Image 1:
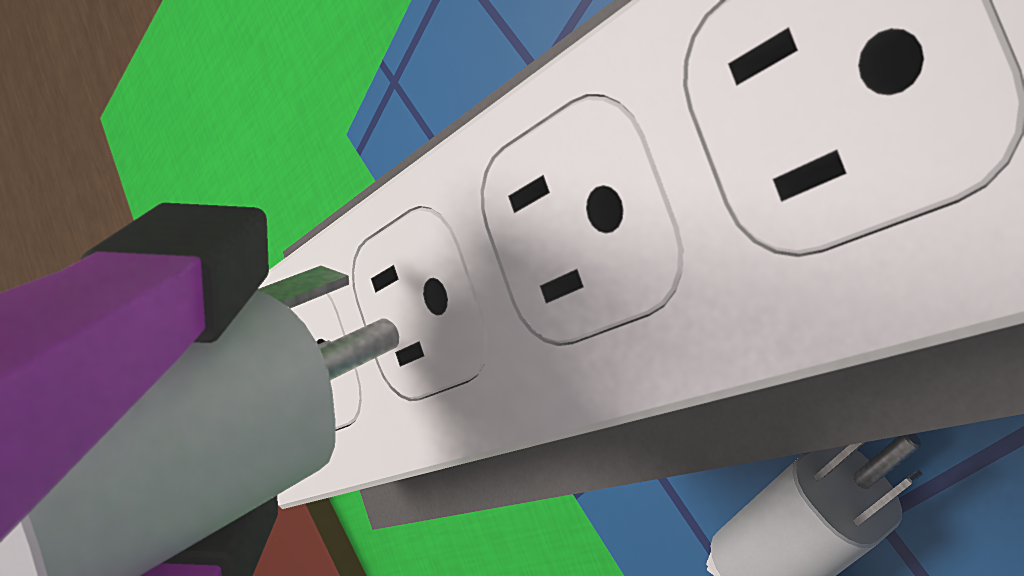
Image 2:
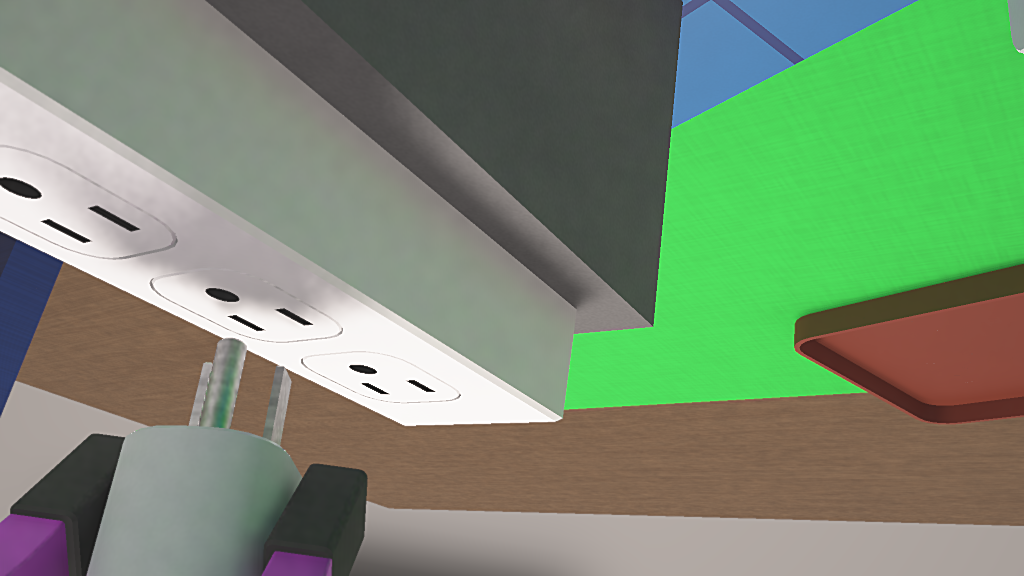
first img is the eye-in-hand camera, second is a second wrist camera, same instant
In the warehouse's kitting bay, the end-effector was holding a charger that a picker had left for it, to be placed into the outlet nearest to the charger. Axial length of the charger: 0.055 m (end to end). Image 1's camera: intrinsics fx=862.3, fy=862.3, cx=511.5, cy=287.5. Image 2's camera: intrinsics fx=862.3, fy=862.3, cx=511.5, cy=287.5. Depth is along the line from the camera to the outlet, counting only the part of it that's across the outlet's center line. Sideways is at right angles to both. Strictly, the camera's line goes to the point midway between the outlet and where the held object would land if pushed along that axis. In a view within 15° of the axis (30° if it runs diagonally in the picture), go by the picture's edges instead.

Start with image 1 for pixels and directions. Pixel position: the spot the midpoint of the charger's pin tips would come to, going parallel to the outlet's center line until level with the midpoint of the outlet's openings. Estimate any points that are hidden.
[408, 310]
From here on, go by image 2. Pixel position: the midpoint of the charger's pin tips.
[241, 357]
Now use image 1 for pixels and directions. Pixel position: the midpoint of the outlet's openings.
[414, 307]
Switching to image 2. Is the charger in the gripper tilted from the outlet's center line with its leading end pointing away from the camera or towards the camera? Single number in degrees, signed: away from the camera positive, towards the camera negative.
8
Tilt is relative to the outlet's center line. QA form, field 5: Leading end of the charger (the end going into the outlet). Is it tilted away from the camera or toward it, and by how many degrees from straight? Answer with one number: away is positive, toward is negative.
8°
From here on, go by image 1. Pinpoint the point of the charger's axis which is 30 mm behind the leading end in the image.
[181, 403]
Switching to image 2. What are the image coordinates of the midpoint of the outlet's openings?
[248, 308]
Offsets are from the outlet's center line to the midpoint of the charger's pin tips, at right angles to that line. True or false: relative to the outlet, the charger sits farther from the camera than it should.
True
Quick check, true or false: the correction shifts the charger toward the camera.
True
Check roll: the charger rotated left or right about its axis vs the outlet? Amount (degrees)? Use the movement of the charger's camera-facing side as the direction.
right, 34°
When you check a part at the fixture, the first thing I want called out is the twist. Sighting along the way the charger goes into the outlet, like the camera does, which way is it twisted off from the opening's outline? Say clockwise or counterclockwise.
clockwise
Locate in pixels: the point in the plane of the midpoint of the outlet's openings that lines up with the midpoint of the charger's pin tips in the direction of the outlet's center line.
[255, 312]
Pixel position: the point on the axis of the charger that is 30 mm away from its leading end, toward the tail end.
[204, 531]
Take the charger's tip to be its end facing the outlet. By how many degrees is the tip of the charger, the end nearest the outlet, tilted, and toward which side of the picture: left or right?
4° to the left
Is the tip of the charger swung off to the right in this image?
No.
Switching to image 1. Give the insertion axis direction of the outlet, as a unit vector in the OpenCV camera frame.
[0.71, -0.18, 0.68]
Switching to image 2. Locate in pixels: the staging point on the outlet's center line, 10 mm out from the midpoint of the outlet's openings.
[232, 362]
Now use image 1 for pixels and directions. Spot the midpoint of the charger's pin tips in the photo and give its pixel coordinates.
[362, 321]
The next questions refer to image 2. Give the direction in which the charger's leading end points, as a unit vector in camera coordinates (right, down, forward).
[0.03, -0.86, 0.51]
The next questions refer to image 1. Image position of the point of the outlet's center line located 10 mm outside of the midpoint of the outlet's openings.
[360, 320]
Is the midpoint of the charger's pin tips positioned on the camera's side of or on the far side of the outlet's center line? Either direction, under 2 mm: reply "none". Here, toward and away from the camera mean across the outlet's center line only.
none
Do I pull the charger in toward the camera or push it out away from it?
Pull it in toward the camera, 1.6 mm.
